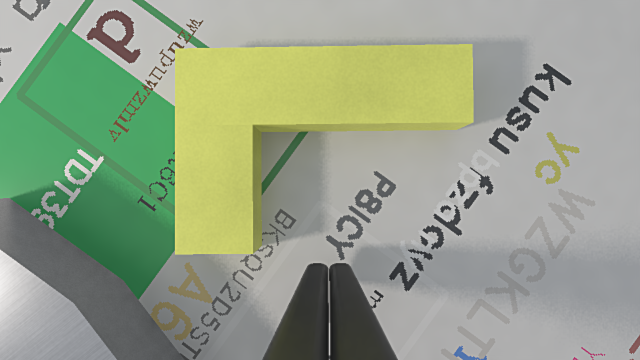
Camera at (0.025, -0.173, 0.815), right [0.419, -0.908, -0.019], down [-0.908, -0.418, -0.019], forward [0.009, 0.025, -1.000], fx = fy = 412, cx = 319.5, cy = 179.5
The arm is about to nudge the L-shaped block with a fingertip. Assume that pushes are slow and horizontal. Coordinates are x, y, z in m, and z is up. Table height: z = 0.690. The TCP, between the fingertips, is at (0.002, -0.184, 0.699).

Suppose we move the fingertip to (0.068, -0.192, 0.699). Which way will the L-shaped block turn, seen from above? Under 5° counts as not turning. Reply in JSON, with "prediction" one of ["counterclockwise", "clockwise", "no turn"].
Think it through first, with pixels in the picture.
The push goes from (328, 276) to (450, 77).
In the picture, it goes mostly up.
The center of mass is at (292, 121).
The push's line passes right of the center of mass.
Pushing up, right of the center of mass, turns it counterclockwise.
Answer: {"prediction": "counterclockwise"}
